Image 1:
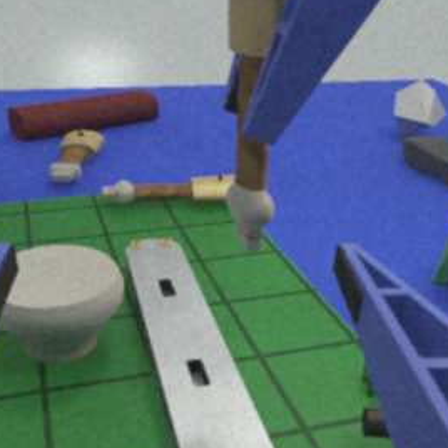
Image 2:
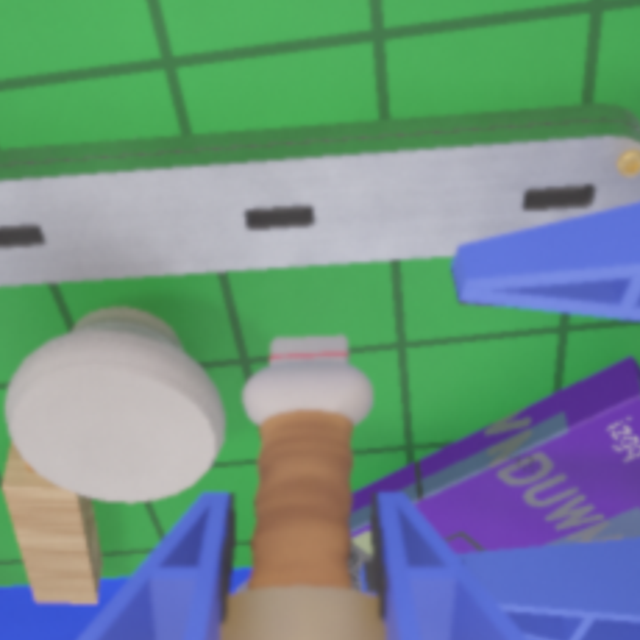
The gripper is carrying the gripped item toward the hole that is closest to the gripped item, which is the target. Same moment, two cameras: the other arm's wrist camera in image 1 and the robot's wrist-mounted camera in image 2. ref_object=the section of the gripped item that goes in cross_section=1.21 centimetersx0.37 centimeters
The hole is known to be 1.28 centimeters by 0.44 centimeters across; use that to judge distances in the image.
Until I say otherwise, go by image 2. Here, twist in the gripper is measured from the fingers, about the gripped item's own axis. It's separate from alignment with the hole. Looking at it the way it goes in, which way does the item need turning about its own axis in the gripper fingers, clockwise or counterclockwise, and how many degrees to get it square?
5° clockwise

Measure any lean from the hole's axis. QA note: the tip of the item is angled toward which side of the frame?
Right

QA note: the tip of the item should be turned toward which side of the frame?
Left

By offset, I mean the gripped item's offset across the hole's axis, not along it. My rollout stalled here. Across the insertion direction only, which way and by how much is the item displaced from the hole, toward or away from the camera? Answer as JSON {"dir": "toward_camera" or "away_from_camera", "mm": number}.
{"dir": "toward_camera", "mm": 12.0}

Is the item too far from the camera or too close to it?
Too close to the camera, by 12.0 mm.

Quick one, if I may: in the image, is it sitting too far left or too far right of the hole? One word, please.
right
